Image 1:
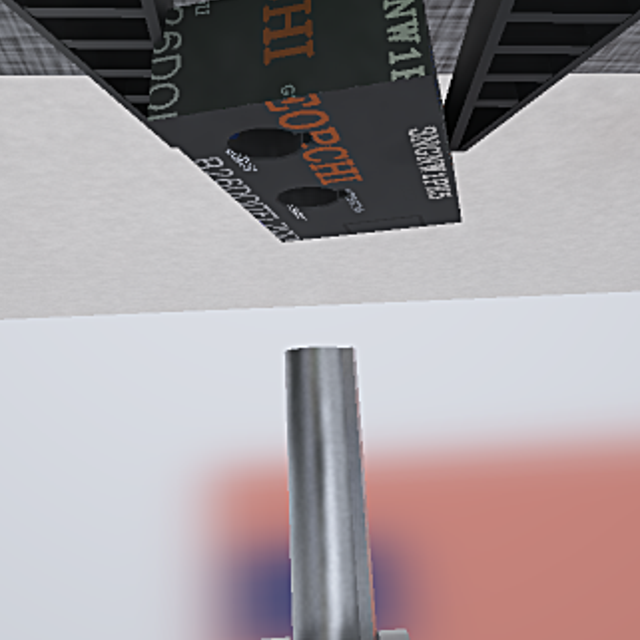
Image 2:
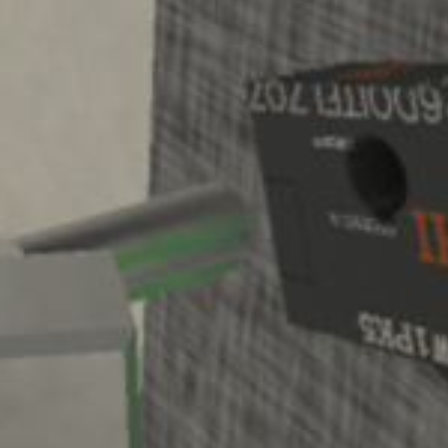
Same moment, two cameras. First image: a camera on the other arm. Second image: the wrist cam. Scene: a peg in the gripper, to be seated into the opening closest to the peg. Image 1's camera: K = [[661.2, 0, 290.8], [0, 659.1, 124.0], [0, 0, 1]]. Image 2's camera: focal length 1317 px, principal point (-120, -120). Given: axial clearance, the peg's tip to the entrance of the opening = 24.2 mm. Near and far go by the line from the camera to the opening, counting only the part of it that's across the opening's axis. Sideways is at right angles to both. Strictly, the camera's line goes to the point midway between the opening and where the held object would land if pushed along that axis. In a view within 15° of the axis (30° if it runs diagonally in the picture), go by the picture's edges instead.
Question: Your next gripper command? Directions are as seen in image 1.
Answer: It's lined up and straight, so guide it straight in.
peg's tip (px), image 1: (314, 351)
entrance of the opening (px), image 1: (308, 198)
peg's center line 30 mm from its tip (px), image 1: (326, 593)
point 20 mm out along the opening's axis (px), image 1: (313, 322)
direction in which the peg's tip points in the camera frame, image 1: [-0.04, -0.90, 0.44]
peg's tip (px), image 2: (226, 218)
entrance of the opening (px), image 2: (375, 175)
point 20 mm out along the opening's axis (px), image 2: (252, 210)
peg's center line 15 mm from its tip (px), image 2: (123, 248)
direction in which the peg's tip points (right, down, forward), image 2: [0.91, -0.13, 0.40]
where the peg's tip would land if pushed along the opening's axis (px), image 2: (375, 175)
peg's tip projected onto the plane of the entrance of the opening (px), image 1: (308, 198)
